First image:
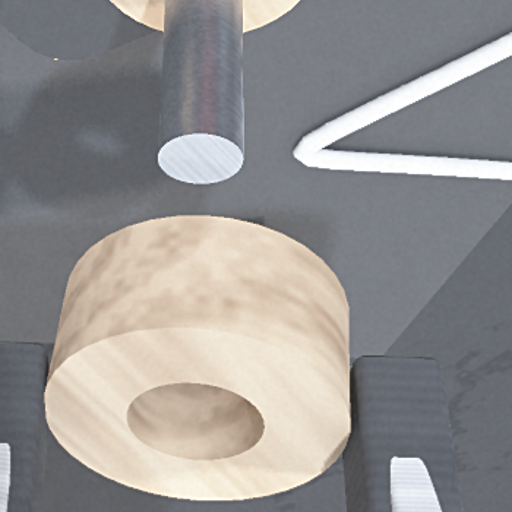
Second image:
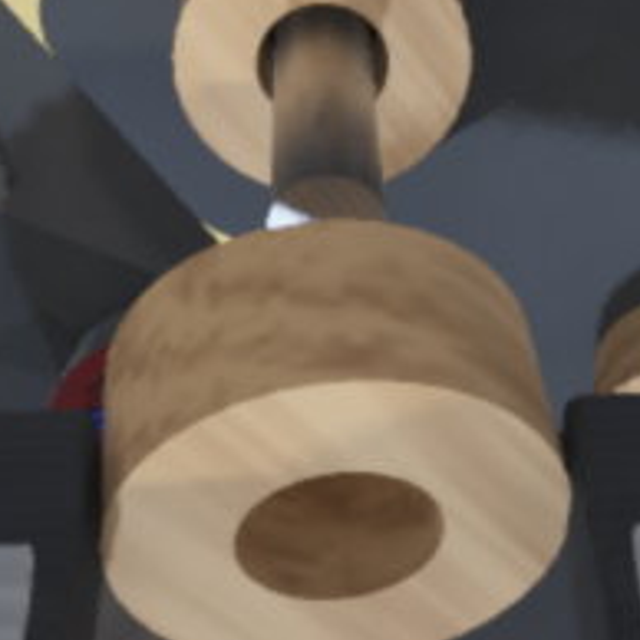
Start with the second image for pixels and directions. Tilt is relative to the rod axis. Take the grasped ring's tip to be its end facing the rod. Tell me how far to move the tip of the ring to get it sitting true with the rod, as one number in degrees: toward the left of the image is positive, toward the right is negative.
-4°
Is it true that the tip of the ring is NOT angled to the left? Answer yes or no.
no
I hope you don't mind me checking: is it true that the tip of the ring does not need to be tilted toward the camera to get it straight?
Yes
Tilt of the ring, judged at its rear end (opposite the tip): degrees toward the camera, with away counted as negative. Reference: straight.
-12°
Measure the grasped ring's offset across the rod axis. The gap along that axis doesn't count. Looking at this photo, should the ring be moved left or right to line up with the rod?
It should be moved right.
